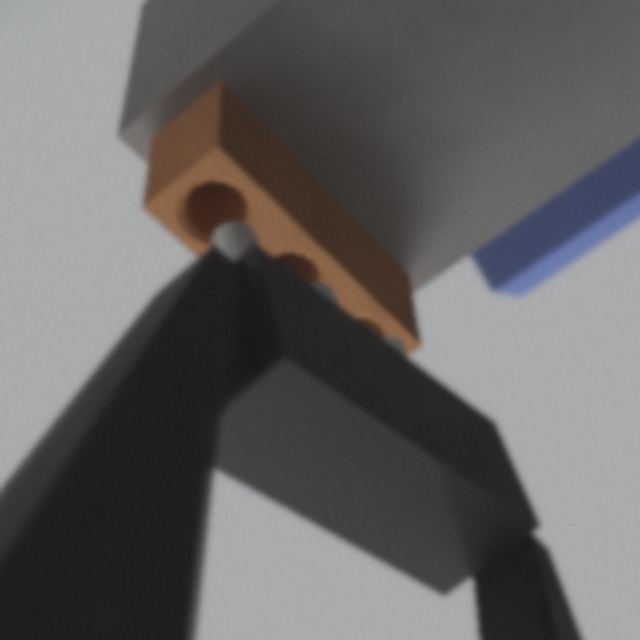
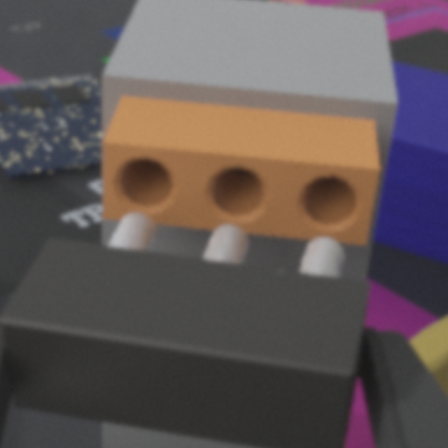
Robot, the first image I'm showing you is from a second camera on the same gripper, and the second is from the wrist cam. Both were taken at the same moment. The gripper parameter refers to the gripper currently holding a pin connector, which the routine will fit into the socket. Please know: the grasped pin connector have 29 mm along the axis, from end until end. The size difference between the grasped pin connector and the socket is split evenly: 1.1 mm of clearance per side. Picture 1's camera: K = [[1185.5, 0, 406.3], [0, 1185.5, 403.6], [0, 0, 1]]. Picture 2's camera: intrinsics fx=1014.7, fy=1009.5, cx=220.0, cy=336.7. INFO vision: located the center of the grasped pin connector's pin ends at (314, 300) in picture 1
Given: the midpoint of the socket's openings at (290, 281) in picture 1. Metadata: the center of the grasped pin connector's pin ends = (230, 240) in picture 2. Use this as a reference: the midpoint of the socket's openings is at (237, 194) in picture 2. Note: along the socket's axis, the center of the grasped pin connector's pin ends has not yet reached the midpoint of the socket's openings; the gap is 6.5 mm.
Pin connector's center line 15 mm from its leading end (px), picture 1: (343, 392)
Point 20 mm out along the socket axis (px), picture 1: (294, 394)
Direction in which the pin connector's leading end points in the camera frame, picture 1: [-0.25, -0.67, 0.70]
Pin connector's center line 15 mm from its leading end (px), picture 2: (202, 312)
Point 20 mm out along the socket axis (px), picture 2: (225, 275)
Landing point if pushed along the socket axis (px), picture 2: (234, 216)
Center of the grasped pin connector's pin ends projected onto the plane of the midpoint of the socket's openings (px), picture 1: (312, 266)
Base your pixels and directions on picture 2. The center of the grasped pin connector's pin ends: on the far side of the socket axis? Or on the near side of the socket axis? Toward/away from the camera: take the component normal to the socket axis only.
Far side
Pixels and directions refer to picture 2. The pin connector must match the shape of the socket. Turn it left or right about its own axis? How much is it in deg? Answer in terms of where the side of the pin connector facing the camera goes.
Right, 3.0 degrees
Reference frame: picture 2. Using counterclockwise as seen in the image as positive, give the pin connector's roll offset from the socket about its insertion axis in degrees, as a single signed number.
3.0
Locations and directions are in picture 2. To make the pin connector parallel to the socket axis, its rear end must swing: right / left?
Right
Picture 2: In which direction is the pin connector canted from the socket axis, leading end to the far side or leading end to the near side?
Near side
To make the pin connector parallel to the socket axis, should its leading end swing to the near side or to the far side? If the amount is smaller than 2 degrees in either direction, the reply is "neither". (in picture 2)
Far side
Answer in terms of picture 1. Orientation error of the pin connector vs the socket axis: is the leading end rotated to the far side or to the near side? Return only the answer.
Near side
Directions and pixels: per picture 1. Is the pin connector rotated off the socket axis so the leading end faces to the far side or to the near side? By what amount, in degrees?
Near side, 3.0 degrees
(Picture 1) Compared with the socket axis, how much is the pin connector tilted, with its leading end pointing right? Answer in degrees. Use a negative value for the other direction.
-8.9
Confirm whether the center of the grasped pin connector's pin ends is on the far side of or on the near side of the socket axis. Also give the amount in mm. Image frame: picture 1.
Near side, 1.9 mm
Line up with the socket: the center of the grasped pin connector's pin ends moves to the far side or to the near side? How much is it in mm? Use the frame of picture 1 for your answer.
Far side, 1.9 mm
